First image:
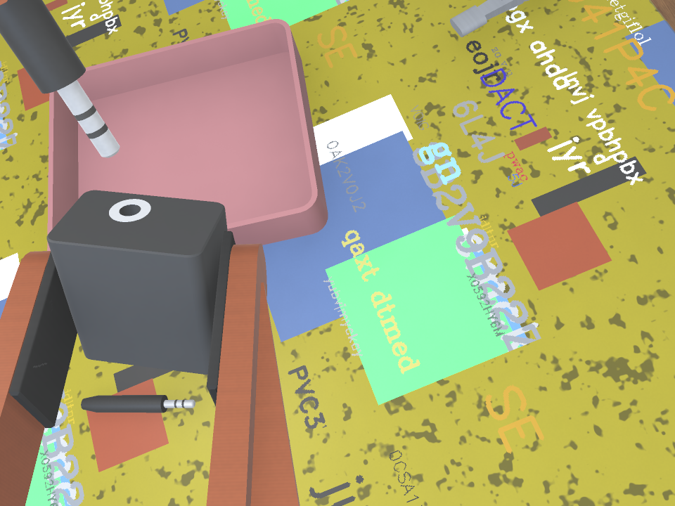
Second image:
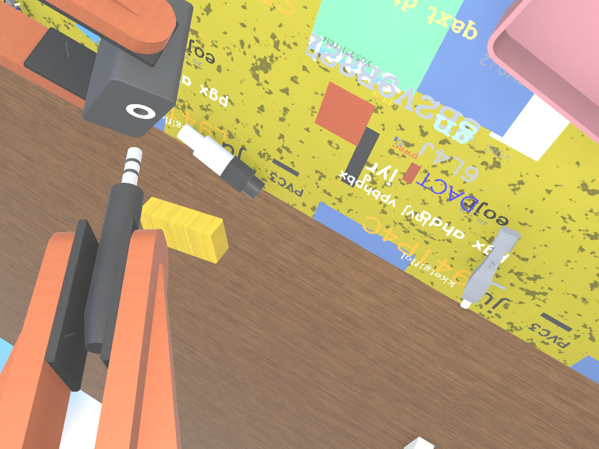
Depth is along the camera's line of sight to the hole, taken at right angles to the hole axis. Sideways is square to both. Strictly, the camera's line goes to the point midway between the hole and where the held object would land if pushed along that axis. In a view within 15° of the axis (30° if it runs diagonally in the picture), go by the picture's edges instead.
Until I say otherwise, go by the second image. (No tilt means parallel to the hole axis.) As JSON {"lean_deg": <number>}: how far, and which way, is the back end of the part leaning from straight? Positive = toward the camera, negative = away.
{"lean_deg": 20}

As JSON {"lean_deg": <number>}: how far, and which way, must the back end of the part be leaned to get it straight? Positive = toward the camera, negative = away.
{"lean_deg": -20}

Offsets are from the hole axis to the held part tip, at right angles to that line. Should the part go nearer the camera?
No

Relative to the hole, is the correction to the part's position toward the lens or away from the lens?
Away from the lens

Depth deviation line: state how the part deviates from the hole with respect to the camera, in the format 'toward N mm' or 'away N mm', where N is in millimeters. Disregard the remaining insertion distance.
toward 1 mm
